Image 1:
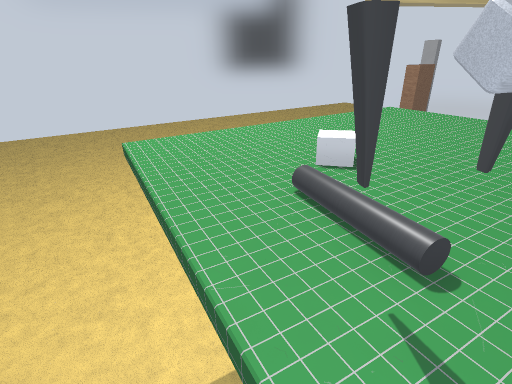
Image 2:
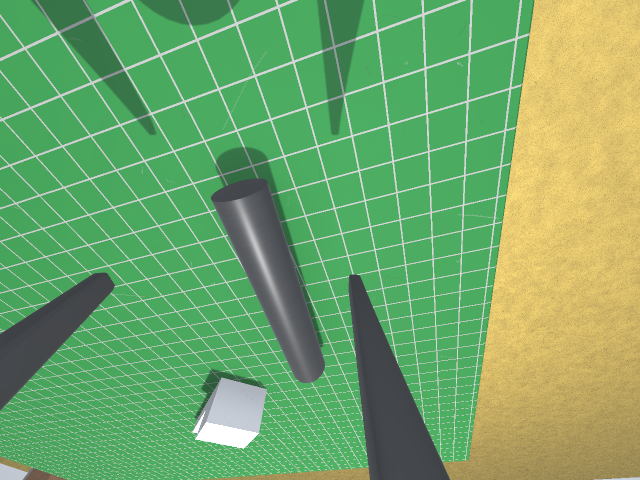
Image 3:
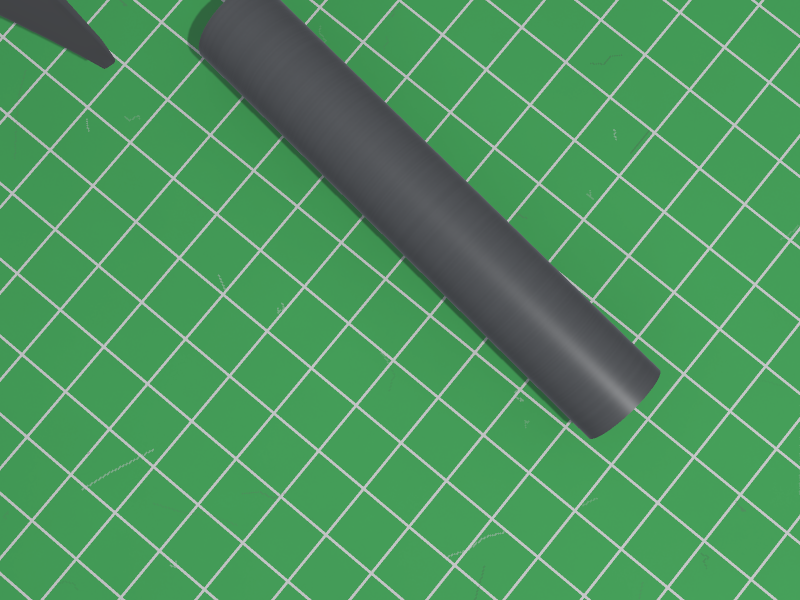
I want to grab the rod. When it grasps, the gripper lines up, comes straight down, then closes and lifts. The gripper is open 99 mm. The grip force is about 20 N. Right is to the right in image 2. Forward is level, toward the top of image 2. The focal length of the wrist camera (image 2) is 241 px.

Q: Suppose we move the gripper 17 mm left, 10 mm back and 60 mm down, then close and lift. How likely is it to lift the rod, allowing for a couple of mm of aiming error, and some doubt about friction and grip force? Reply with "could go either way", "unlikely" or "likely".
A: could go either way

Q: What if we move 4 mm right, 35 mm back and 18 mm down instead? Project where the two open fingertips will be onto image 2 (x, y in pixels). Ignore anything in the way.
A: [171, 303] and [348, 304]

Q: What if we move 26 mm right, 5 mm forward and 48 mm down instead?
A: [214, 215] and [388, 216]

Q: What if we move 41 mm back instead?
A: [149, 339] and [343, 341]

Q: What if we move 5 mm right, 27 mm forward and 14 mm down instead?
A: [118, 206] and [363, 207]
